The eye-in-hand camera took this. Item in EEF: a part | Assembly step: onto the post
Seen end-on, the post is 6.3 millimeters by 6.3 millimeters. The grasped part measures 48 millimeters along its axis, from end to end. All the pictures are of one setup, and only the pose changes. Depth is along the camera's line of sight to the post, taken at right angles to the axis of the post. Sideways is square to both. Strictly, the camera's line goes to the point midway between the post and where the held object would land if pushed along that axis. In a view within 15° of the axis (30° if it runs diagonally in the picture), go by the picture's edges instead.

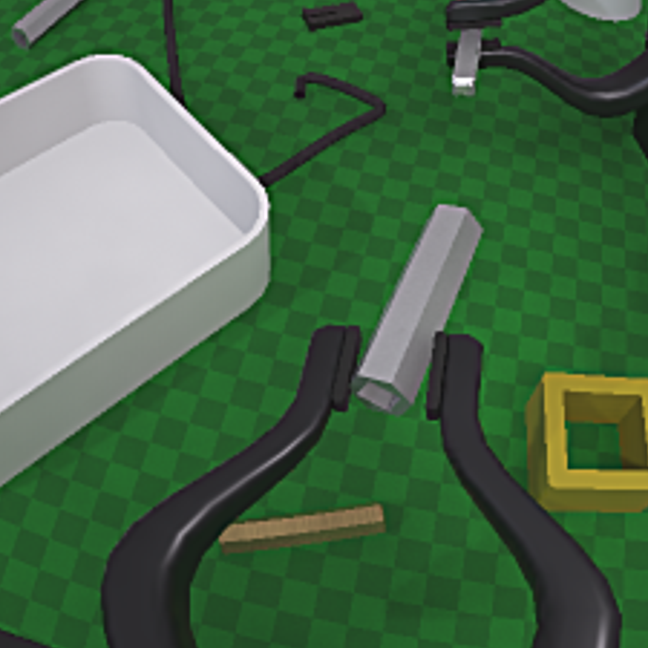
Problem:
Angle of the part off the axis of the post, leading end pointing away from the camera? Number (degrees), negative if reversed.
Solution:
-2.7
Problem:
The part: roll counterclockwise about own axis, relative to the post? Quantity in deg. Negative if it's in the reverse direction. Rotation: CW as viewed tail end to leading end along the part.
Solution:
-27.4
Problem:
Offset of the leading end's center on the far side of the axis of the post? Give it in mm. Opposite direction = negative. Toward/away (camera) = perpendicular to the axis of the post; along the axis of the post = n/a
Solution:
-3.0
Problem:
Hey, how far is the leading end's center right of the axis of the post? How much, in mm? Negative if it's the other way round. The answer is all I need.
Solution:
2.9
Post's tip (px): x=462, y=89
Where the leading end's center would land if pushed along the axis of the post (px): x=474, y=82

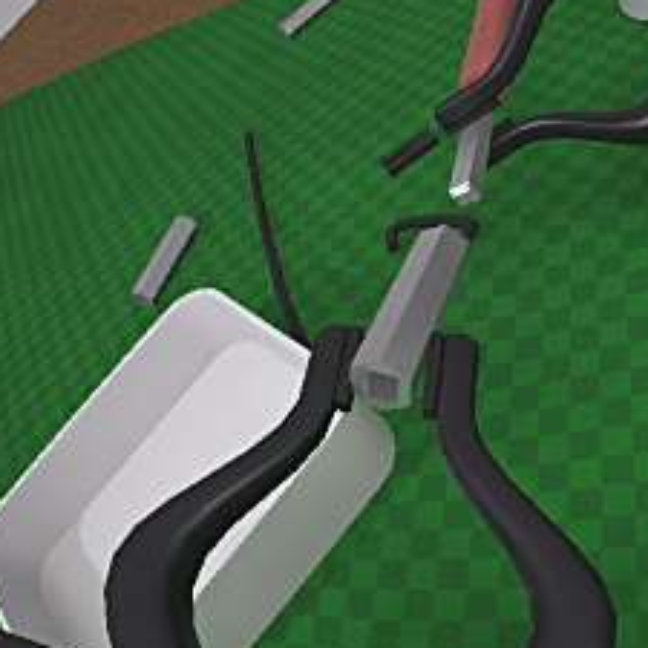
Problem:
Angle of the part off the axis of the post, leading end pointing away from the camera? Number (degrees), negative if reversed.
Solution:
8.2
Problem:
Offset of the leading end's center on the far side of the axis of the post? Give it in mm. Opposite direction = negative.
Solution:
-3.0
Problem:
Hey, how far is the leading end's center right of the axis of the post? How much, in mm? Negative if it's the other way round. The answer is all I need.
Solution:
-2.7
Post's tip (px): x=464, y=198
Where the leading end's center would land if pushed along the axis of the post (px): x=455, y=187

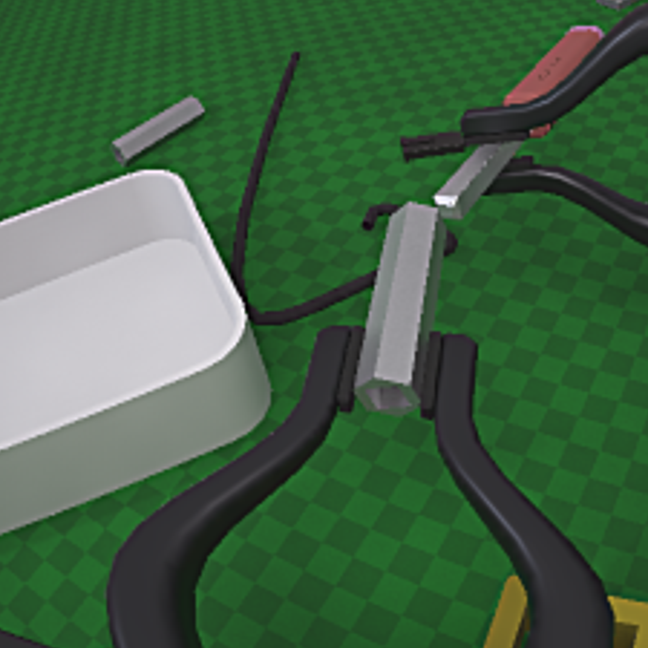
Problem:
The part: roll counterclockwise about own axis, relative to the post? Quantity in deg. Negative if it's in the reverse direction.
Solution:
3.5
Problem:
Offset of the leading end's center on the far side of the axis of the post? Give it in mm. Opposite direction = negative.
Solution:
-0.2
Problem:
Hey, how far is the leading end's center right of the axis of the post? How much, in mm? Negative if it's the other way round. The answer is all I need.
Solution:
-3.0
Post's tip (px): x=445, y=211
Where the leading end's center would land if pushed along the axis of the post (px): x=436, y=202

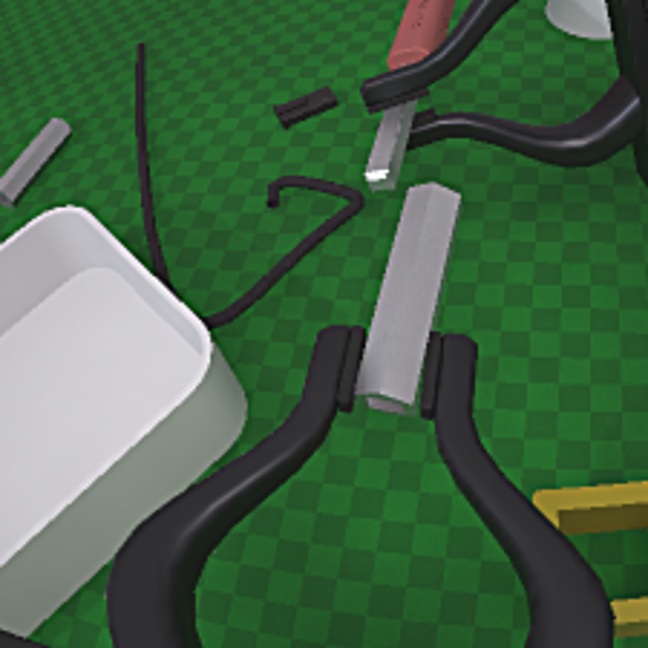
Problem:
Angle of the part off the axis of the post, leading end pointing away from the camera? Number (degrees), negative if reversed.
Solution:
-16.8
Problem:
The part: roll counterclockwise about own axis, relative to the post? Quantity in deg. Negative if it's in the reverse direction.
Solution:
-15.5
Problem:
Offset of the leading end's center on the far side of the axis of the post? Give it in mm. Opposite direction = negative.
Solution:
-15.1
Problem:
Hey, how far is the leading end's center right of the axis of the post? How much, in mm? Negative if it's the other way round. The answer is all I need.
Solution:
13.6
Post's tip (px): x=379, y=184
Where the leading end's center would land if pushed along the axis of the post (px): x=444, y=150

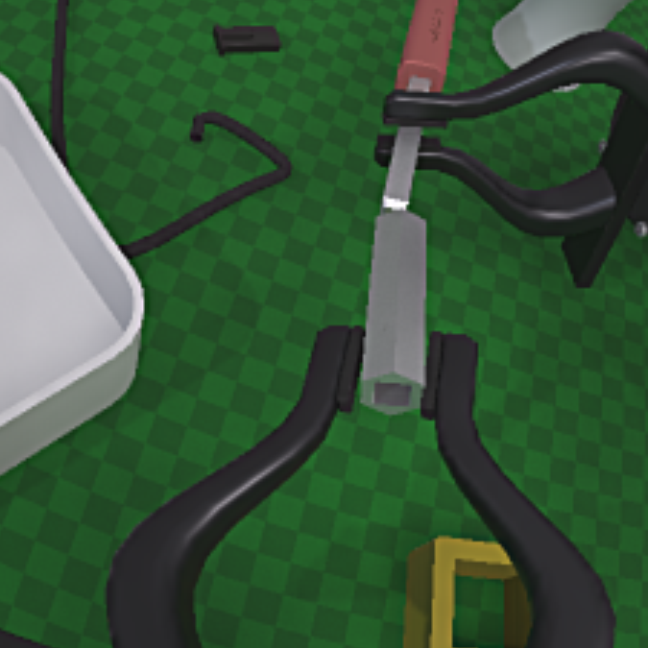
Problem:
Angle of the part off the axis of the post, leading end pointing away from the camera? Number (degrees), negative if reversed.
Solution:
6.0
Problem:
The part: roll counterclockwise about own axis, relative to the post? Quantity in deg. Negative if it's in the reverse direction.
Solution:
6.2
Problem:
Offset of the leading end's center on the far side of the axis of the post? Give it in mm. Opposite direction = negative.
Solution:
-3.2
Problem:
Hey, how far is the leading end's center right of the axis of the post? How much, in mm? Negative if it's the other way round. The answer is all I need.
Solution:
2.5
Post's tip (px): x=392, y=213
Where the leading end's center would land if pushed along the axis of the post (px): x=404, y=206

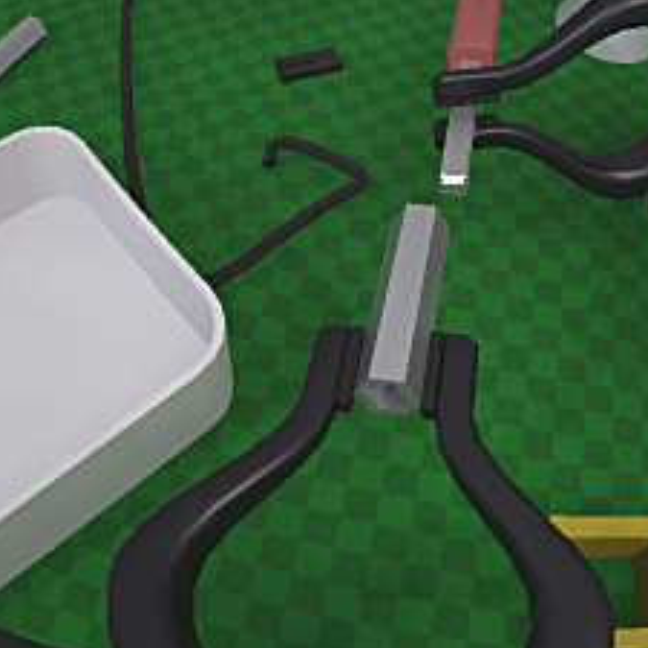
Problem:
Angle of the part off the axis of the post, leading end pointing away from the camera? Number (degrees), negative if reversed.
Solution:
0.3
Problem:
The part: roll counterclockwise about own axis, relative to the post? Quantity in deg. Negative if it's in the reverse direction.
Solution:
26.2
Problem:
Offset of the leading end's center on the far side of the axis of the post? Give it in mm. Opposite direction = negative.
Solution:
1.3
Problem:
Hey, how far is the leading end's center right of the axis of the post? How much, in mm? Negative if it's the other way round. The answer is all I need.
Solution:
-5.9
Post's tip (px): x=452, y=189
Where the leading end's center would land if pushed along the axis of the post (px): x=427, y=189
